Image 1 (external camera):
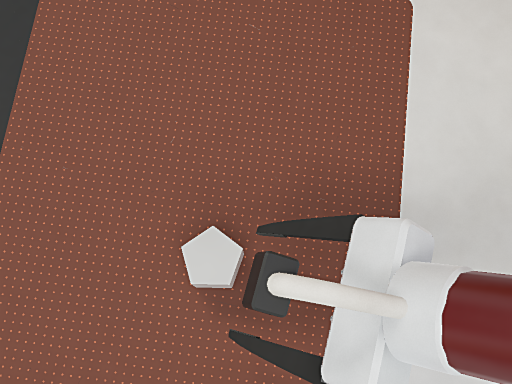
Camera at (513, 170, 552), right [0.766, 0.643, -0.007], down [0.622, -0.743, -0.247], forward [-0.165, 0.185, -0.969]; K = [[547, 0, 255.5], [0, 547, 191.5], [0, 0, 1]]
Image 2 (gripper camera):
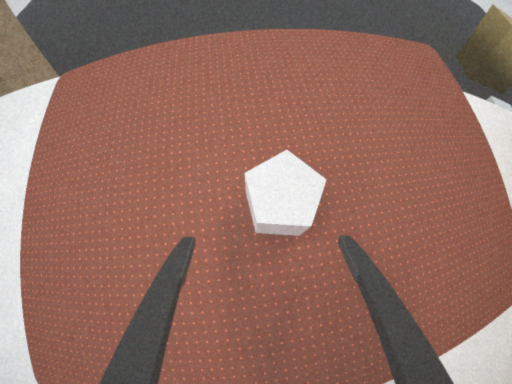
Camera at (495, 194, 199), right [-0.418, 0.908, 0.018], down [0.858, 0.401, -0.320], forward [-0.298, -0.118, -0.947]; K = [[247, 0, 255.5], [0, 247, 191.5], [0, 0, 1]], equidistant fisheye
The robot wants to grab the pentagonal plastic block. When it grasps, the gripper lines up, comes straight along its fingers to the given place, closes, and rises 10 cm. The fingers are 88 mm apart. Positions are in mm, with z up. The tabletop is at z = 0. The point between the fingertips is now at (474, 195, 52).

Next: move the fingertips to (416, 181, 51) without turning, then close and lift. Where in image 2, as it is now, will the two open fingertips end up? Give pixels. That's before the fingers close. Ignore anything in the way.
(218, 153) and (344, 155)

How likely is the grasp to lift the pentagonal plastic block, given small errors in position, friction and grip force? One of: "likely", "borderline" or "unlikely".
unlikely

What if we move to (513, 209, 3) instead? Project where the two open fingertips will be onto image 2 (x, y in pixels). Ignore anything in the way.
(203, 299) and (314, 298)

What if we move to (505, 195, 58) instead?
(170, 285) and (323, 285)
